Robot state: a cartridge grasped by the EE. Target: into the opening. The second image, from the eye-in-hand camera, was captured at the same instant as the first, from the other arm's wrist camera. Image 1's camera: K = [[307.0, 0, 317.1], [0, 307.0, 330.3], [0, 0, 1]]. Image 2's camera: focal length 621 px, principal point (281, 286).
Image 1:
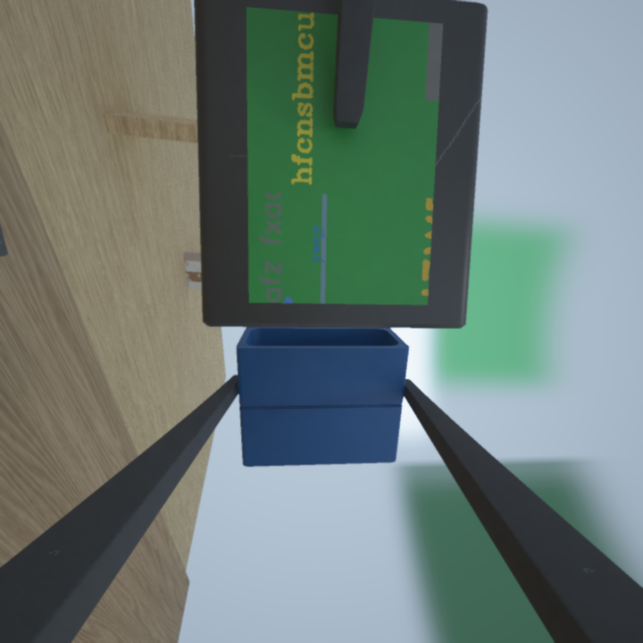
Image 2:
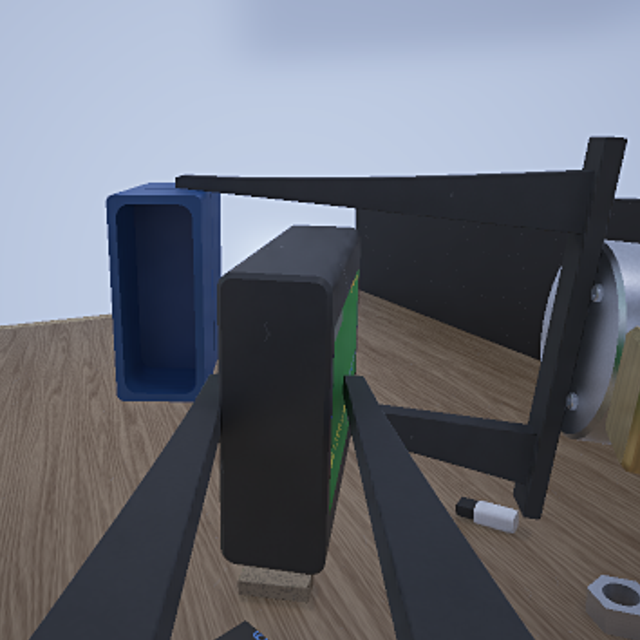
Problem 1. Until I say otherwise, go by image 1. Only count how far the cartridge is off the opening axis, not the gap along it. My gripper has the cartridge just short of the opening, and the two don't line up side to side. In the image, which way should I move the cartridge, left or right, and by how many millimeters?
Left, 3.4 mm
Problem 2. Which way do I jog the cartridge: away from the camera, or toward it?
away
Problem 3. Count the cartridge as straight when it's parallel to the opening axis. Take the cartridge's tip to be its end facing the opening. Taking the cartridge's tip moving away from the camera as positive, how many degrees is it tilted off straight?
-10.6°
